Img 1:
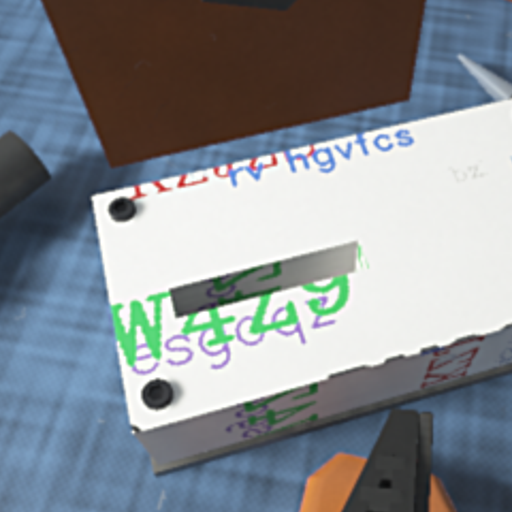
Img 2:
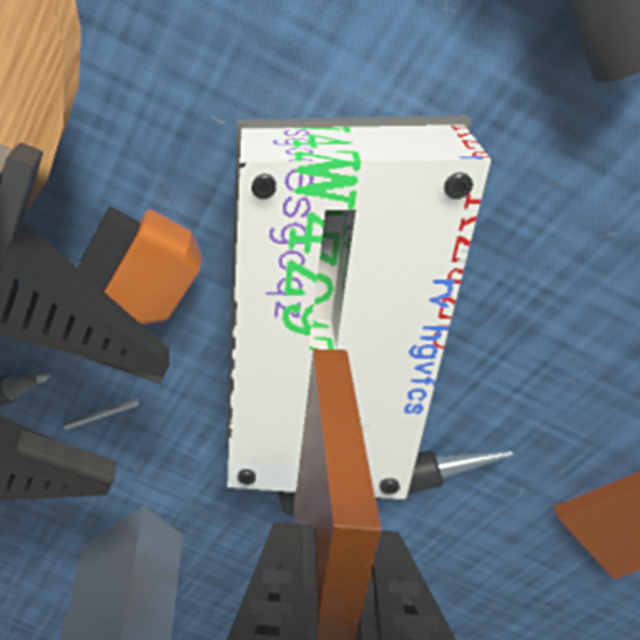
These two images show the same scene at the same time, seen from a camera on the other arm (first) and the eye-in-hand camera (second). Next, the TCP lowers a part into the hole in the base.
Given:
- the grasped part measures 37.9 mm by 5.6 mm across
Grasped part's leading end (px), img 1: [259, 117]
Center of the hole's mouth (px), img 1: [269, 278]
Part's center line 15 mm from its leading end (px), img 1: [249, 25]
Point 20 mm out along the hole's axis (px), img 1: [263, 224]
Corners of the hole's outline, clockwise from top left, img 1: [168, 288], [358, 239], [369, 268], [174, 319]
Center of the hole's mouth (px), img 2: [330, 285]
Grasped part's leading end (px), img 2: [318, 434]
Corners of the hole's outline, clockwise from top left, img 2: [324, 209], [356, 209], [336, 351], [308, 350]
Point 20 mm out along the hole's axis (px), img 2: [338, 329]
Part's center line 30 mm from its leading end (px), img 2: [332, 567]
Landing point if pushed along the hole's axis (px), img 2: [301, 285]
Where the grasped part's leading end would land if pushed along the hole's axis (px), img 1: [279, 308]
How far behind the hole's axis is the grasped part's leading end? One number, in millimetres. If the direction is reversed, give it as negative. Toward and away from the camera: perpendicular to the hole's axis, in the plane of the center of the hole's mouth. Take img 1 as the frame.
-6.8
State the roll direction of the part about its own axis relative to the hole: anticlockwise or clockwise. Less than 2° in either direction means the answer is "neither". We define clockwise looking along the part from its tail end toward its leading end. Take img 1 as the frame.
neither
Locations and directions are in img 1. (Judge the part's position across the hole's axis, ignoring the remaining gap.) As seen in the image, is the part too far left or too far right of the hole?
Too far right
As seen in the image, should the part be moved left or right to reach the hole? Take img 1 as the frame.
Left
